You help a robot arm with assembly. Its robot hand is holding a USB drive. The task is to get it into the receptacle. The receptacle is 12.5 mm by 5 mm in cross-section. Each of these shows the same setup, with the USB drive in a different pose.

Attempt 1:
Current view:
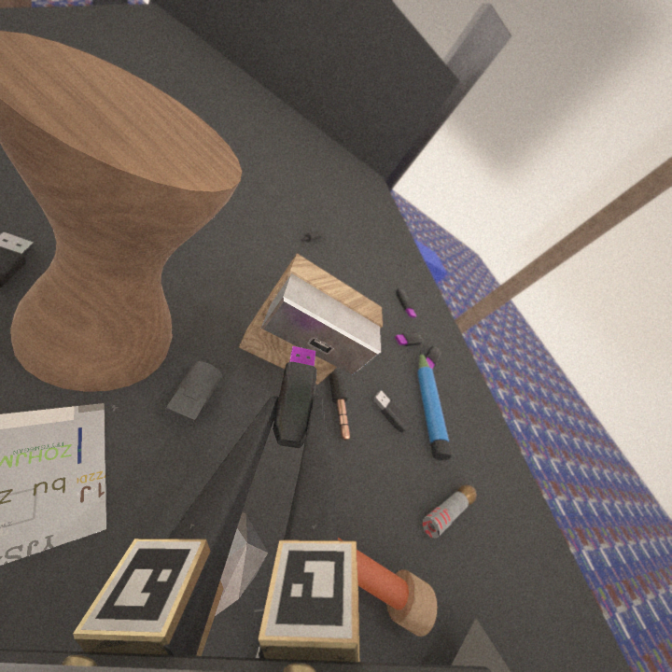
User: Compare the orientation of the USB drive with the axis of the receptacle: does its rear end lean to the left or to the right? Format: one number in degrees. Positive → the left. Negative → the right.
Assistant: -3
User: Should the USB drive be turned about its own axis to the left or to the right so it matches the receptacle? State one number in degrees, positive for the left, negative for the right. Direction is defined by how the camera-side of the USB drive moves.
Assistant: -18
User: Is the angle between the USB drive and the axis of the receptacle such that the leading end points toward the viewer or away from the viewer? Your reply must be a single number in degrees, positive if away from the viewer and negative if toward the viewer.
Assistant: 0
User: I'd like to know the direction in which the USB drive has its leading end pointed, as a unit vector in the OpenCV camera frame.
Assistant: [0.02, -0.68, 0.73]

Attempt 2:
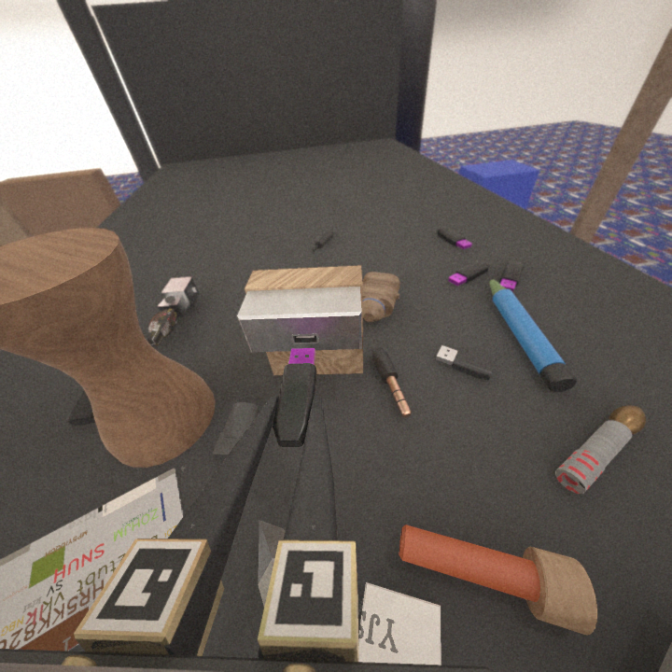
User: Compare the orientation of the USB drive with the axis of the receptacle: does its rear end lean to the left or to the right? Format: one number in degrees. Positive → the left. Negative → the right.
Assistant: 0
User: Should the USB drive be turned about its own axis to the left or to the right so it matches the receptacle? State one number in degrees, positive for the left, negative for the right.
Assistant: 0
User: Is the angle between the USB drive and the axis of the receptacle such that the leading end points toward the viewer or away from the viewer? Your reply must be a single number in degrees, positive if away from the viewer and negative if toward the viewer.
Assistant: 0
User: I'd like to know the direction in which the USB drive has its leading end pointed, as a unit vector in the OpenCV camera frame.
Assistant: [0.02, -0.68, 0.73]

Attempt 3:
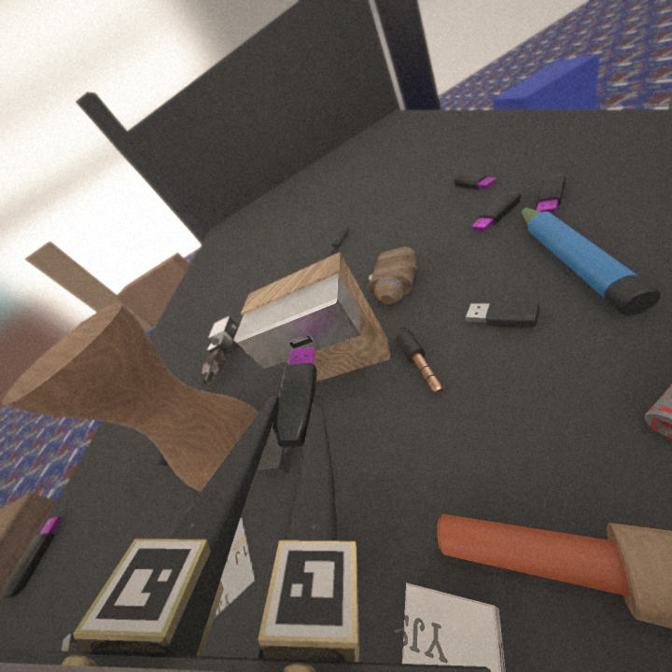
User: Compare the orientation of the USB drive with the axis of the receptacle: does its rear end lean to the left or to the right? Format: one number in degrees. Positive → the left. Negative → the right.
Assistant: 0
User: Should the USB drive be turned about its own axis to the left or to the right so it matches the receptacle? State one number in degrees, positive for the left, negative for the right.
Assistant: 17
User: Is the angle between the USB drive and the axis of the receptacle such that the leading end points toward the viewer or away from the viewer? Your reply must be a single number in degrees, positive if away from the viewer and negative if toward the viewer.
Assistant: 0
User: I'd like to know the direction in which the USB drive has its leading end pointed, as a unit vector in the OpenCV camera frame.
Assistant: [0.02, -0.68, 0.73]

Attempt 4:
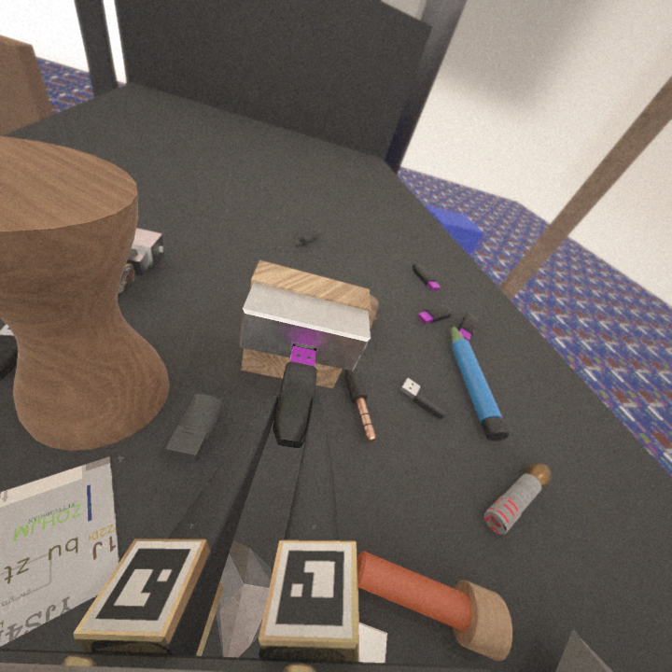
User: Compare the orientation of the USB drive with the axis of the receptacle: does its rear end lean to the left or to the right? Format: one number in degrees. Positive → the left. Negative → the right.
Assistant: 0
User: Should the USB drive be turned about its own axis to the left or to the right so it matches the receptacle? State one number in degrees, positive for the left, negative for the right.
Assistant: 0
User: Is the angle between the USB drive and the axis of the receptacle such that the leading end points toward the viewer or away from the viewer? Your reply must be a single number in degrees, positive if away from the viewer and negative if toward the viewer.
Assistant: 0
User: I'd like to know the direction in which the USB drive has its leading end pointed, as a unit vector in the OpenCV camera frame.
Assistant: [0.03, -0.68, 0.73]

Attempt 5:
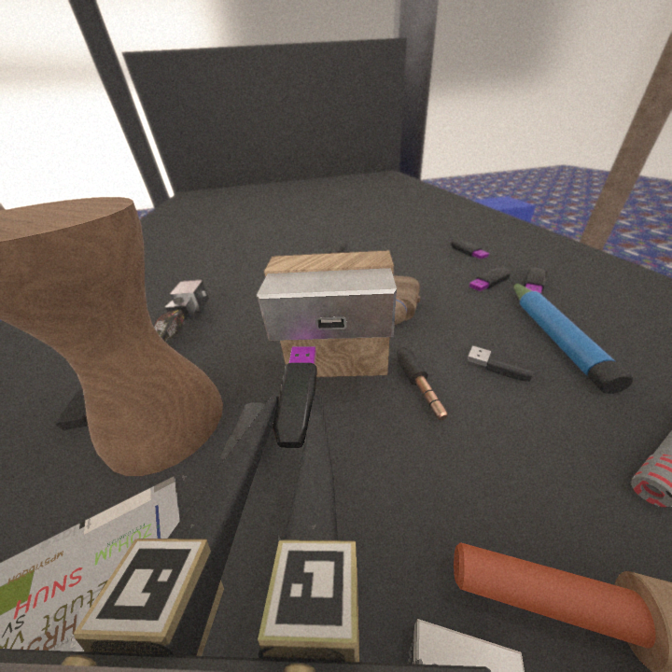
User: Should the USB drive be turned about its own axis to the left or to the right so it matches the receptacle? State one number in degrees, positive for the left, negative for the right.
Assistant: 0
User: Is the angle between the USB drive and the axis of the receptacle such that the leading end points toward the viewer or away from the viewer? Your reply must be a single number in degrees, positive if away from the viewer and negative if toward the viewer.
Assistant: -9
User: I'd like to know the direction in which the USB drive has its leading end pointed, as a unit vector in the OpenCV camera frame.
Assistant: [0.04, -0.71, 0.70]

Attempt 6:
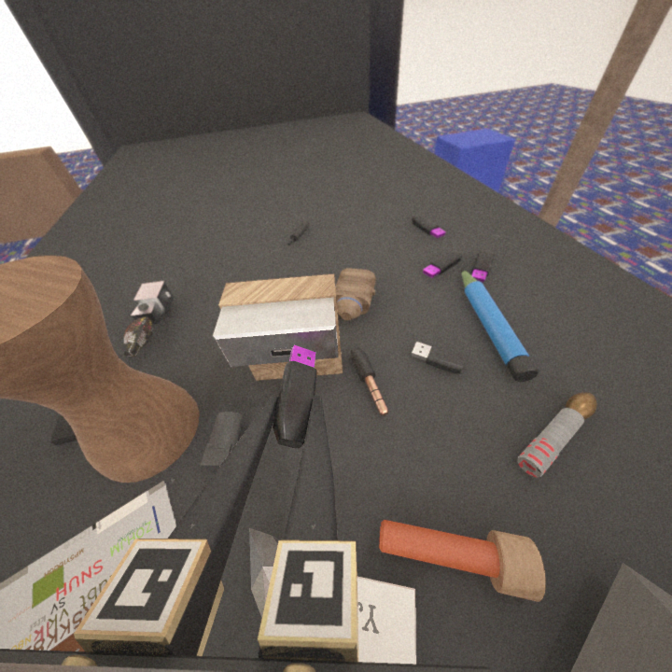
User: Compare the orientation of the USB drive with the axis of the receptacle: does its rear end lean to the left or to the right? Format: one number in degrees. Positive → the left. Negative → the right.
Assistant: 5
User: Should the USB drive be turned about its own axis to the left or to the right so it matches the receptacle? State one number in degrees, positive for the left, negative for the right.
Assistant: 30
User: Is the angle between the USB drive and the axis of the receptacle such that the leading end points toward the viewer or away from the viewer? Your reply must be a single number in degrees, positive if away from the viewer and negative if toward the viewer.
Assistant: 4
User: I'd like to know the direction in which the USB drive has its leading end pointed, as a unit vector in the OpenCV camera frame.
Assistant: [0.02, -0.68, 0.73]

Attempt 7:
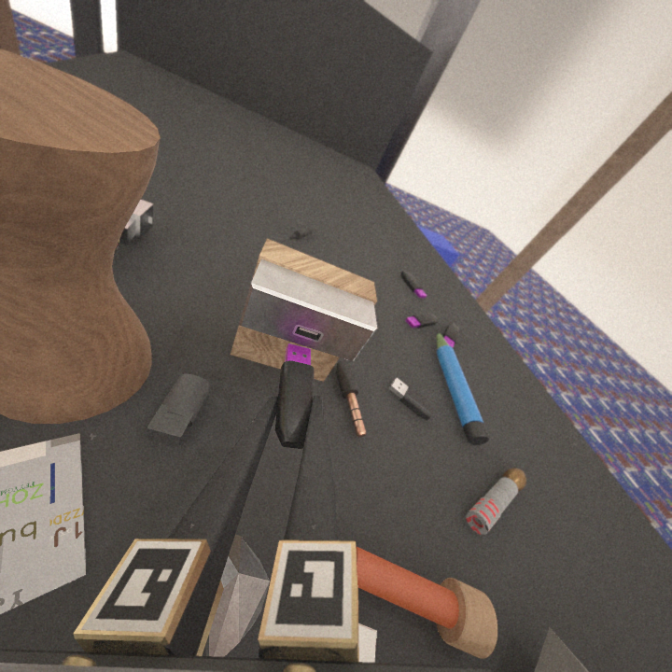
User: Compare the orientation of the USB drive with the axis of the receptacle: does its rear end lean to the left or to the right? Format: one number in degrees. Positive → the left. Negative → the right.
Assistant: -5
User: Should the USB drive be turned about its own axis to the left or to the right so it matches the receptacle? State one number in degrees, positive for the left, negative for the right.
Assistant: 1
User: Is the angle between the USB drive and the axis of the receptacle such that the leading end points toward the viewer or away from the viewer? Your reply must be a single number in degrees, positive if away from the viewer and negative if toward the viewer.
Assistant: -5
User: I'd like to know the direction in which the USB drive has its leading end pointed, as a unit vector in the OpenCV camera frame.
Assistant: [-0.06, -0.73, 0.68]

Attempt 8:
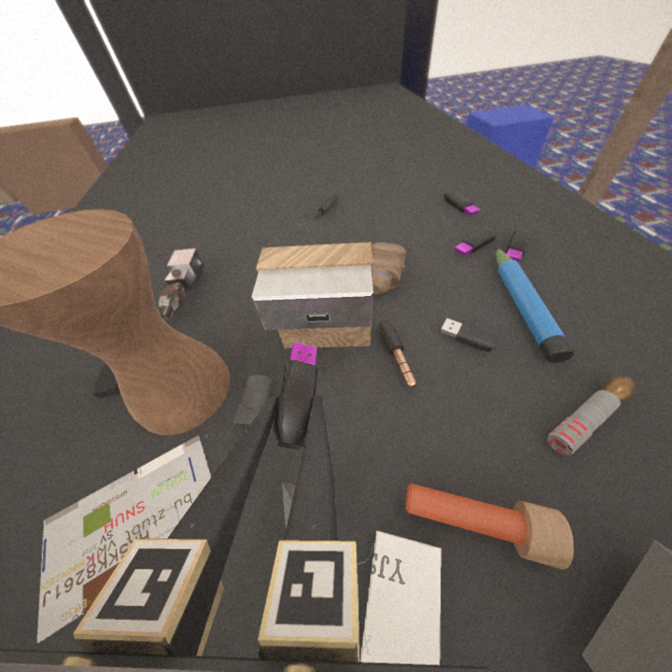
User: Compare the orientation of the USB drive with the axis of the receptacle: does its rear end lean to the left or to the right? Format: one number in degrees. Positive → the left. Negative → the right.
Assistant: 2
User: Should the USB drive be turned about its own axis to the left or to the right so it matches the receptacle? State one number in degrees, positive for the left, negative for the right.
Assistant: 26
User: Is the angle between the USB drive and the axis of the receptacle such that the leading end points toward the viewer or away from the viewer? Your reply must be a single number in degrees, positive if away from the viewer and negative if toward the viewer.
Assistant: 1
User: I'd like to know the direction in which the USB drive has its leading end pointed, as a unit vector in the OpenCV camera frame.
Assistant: [0.04, -0.76, 0.65]
